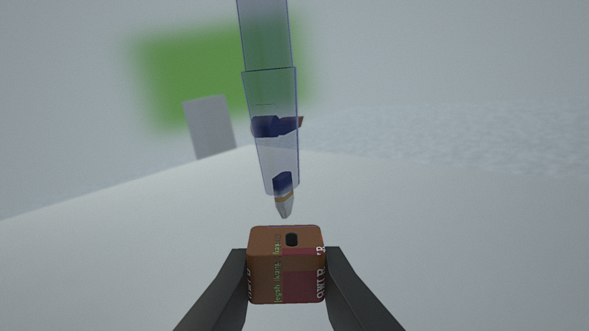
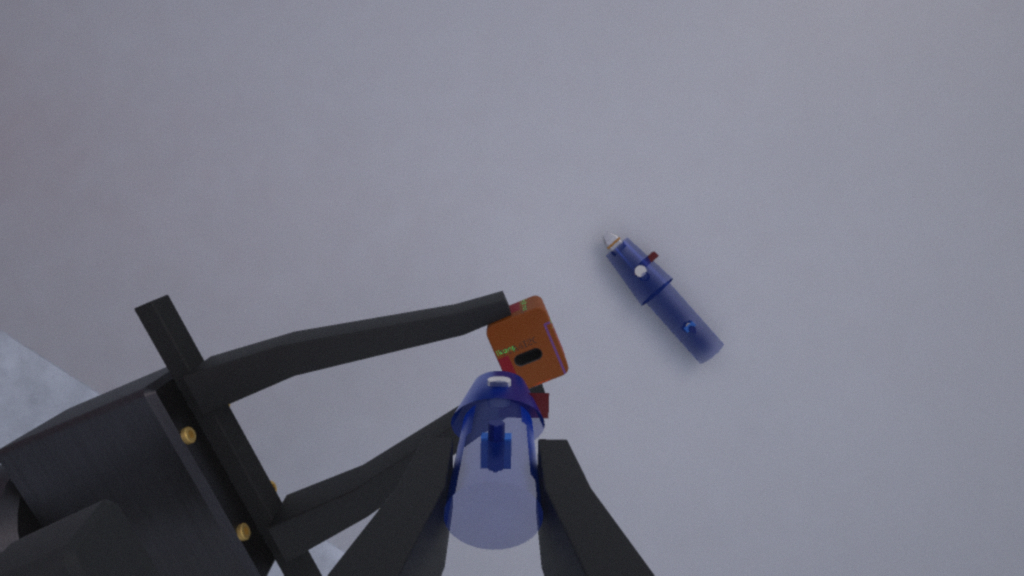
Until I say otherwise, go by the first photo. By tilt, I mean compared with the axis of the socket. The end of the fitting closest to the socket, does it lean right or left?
It leans right.

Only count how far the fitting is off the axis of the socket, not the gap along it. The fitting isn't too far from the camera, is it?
No, it isn't.

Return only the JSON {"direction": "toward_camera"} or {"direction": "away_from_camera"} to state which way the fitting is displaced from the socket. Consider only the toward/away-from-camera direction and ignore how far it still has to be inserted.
{"direction": "toward_camera"}

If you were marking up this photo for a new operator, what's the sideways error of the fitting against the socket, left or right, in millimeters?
Left, 1.4 mm

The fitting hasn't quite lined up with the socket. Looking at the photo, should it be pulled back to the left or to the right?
It should be pulled back to the right.

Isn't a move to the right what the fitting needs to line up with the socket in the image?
Yes

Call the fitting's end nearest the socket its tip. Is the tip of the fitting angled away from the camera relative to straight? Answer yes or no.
no

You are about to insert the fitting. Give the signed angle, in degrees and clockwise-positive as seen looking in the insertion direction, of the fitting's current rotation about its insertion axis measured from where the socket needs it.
+23.9°
